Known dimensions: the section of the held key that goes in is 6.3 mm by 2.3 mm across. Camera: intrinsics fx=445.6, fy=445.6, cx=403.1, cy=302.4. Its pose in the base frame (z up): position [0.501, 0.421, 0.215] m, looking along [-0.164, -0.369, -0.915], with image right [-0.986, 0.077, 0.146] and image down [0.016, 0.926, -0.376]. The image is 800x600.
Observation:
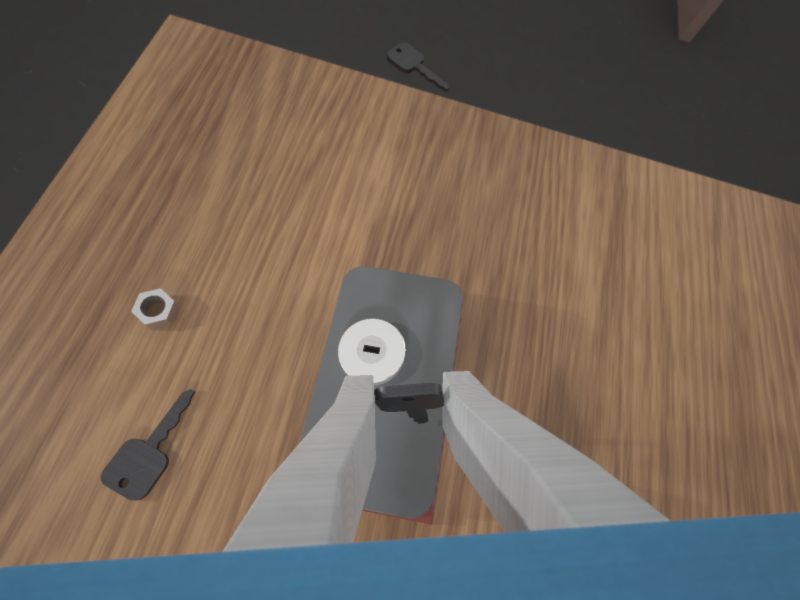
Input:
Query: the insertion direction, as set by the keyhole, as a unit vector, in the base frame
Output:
[-0.15, 0.04, -0.99]
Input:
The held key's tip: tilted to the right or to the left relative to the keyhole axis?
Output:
Right
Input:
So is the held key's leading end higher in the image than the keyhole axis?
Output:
No
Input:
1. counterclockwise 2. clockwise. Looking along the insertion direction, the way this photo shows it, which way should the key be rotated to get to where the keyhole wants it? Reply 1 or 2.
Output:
2
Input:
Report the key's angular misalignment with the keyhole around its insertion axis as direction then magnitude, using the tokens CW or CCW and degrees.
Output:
CCW 13.5
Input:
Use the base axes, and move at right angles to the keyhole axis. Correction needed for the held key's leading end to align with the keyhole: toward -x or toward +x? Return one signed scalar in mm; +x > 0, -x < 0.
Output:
+17.2
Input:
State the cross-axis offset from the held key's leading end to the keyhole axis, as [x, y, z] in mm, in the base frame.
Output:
[17.2, -30.2, -3.8]
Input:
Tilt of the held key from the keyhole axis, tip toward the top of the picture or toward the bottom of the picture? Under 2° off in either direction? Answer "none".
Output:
none
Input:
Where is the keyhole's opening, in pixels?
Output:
[371, 349]
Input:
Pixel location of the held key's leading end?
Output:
[420, 420]
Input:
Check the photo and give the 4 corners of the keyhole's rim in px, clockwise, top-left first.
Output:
[364, 344], [380, 347], [379, 354], [362, 351]
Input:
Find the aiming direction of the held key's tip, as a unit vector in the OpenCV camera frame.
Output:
[0.12, 0.42, 0.90]
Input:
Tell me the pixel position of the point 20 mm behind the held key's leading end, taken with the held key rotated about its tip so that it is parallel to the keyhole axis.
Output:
[422, 411]
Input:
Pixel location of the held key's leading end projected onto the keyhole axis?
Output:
[371, 349]
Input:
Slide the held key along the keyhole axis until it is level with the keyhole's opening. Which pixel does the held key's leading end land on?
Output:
[420, 420]
